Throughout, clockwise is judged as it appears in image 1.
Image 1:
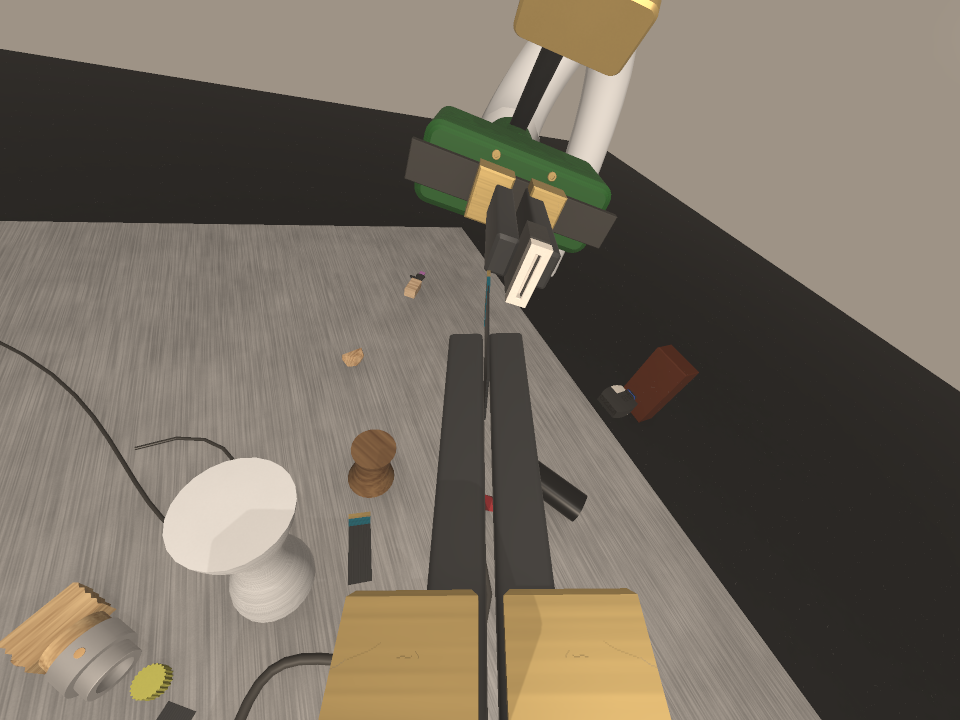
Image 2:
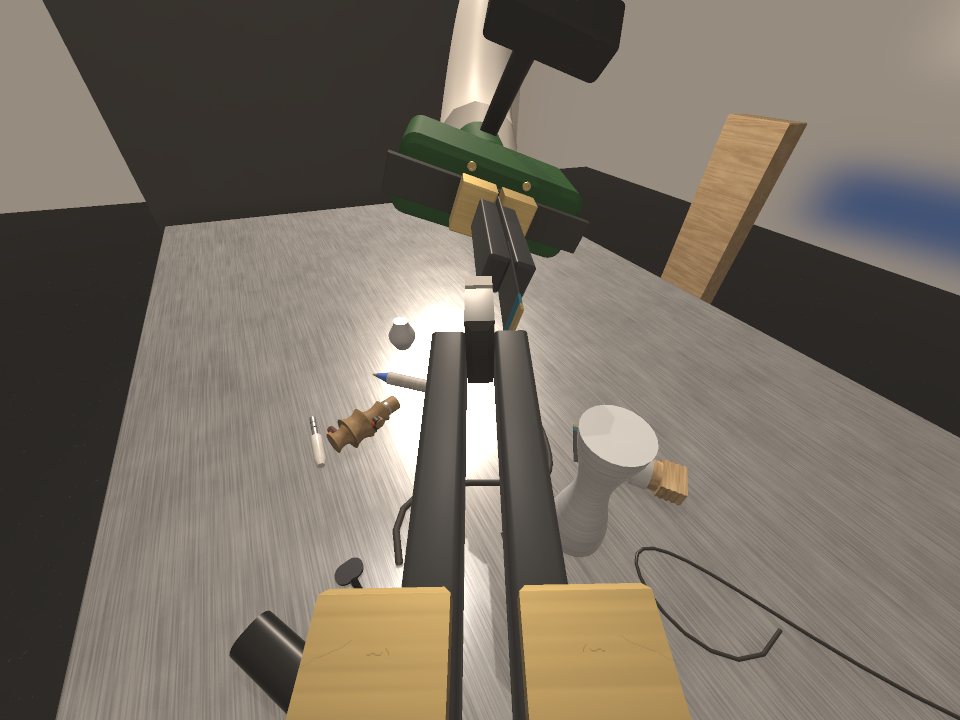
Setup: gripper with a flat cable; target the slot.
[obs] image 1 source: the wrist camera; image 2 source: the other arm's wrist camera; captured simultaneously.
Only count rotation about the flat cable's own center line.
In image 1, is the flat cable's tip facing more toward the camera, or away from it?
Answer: Away

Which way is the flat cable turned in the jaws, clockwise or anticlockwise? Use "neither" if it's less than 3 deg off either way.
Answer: Clockwise
